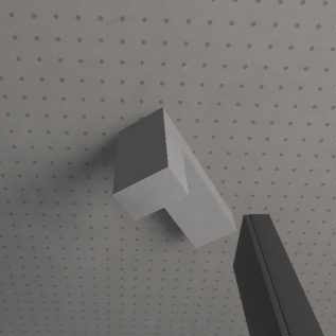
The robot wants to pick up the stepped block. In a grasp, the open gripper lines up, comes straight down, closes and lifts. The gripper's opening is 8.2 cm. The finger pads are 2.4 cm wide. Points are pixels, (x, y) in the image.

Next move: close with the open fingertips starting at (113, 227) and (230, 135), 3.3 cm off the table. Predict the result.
It's held firmly, and lifts cleanly.
